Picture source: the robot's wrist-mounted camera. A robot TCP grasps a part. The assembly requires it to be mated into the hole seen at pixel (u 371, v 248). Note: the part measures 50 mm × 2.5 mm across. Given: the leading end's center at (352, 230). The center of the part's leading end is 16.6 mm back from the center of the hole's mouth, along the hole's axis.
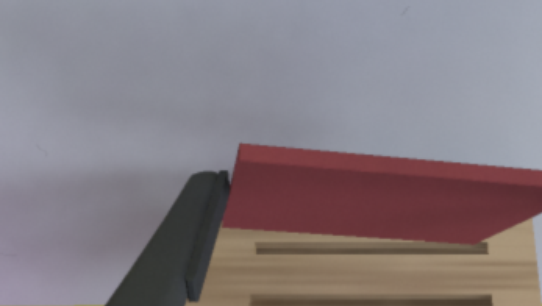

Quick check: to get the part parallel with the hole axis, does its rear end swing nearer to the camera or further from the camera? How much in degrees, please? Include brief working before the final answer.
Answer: Leading end at (352, 230)
50 mm back along its center line: (421, 168)
If it were straight, that would be at (343, 80)
The difference has a component of 79.4 px nearer to the camera
At about 5.98 px/mm, that's 79.4 / 5.98 = 13.3 mm
Its rear end leans asin(13.3 / 50) = 15° that way, so its leading end points further from the camera
=> Further, 15 degrees
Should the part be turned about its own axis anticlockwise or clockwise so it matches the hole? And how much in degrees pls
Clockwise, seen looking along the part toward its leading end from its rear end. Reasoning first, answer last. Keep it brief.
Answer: Across its leading end, its midline runs from (351, 236) to (352, 224)
Matched to the hole, that would run from (351, 236) to (352, 224)
So it's rolled about 0°
=> 0 degrees
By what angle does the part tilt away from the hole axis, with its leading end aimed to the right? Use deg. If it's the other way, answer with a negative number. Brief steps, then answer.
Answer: Leading end at (352, 230)
50 mm back along its center line: (421, 168)
If it were straight, that would be at (343, 80)
The difference has a component of 74.2 px to the right
At about 7.11 px/mm, that's 74.2 / 7.11 = 10.4 mm
Its rear end leans asin(10.4 / 50) = 12° that way, so its leading end points to the left
=> -12
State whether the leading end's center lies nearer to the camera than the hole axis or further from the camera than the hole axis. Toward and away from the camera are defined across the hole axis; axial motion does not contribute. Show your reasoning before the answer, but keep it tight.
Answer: Leading end at (352, 230), hole at (371, 248)
Gap along the axis ≈ 16.6 mm
Pushed straight in, it lands at (354, 264)
Its miss has a component of 15.1 px nearer to the camera
Scale that way ≈ 4.31 px/mm
Offset = 15.1 / 4.31 = 3.5 mm
=> Nearer
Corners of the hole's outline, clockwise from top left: (254, 242), (487, 242), (488, 254), (253, 254)
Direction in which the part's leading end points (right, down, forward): [-0.22, 0.27, 0.94]
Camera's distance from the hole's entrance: 17.7 cm
